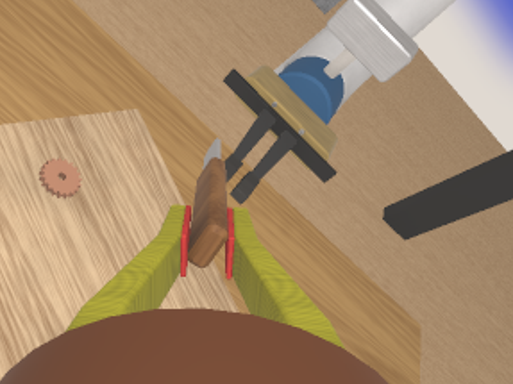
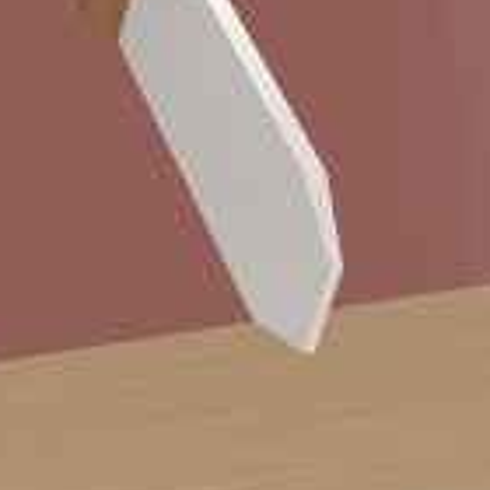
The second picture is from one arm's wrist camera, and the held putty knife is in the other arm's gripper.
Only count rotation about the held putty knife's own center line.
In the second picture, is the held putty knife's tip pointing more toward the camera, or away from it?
Toward
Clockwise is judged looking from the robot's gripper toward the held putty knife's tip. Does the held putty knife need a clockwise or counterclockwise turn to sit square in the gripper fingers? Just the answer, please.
Counterclockwise
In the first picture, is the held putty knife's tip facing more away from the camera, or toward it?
Away
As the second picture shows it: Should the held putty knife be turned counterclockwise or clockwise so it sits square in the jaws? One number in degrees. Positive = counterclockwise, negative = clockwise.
-29
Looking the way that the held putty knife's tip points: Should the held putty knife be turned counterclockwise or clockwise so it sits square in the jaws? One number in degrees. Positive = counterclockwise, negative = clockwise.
29
